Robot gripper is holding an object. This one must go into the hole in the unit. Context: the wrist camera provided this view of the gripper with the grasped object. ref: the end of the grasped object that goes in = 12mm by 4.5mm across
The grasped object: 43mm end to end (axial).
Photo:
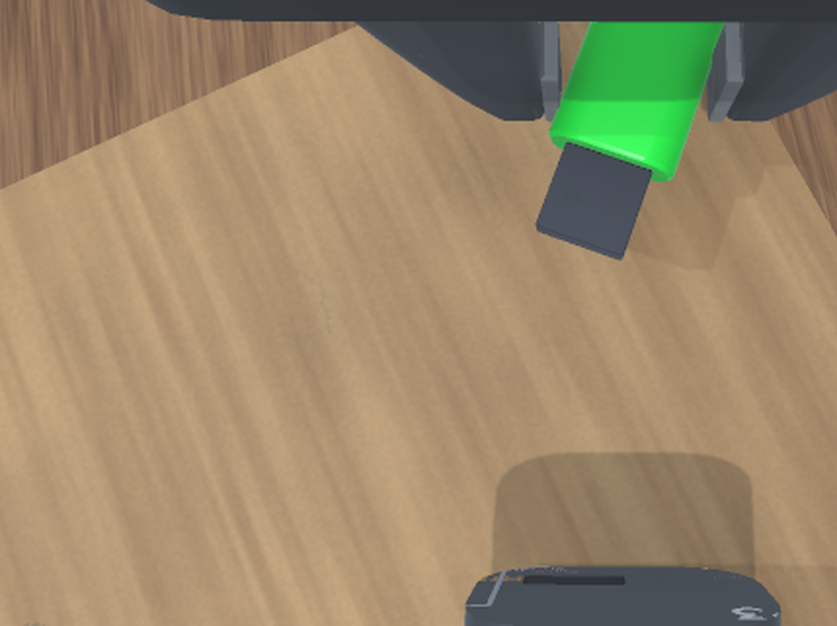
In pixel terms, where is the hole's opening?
(574, 580)

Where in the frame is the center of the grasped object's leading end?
(578, 244)

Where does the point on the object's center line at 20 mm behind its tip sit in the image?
(628, 105)

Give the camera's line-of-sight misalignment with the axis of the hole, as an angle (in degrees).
79

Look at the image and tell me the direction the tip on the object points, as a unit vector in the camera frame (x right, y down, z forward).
[-0.33, 0.92, -0.21]

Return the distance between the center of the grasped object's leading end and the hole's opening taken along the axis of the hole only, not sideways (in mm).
41

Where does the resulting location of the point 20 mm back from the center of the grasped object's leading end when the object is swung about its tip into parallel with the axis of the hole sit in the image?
(579, 97)

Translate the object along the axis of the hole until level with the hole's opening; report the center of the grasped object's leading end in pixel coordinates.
(577, 587)

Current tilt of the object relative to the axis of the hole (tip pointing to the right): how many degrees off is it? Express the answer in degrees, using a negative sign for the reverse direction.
-19

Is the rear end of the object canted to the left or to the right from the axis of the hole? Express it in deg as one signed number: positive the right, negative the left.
19

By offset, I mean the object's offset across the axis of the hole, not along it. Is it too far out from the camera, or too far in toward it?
Too far in toward the camera, 4 mm.

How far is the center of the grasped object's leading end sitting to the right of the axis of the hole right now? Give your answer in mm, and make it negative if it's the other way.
0

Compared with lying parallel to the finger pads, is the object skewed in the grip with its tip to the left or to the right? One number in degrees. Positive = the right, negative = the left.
-19
